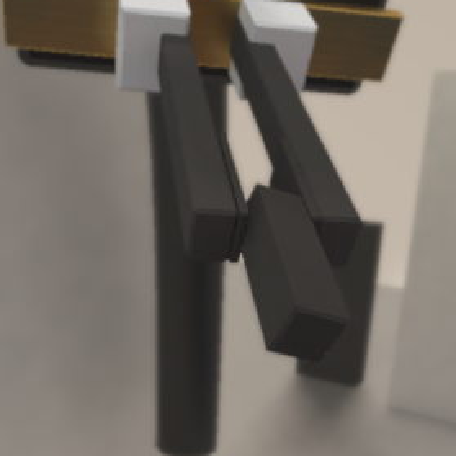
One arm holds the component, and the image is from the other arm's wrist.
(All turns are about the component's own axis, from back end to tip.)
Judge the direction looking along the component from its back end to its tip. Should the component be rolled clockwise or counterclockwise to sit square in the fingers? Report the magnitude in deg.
15° clockwise
